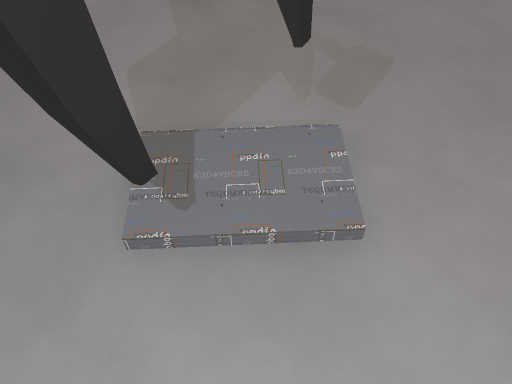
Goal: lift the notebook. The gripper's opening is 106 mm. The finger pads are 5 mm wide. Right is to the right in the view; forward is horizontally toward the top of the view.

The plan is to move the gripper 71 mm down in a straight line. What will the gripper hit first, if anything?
The notebook
